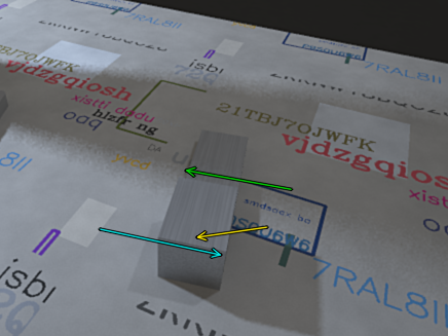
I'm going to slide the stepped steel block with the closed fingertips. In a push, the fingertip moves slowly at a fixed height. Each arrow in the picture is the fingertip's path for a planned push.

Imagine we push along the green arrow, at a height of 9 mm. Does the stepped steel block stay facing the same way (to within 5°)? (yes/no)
no

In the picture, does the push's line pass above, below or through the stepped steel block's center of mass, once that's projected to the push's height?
Above it

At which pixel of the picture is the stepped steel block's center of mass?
(205, 207)

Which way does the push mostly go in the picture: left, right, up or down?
left

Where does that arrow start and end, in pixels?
From (291, 189) to (186, 170)
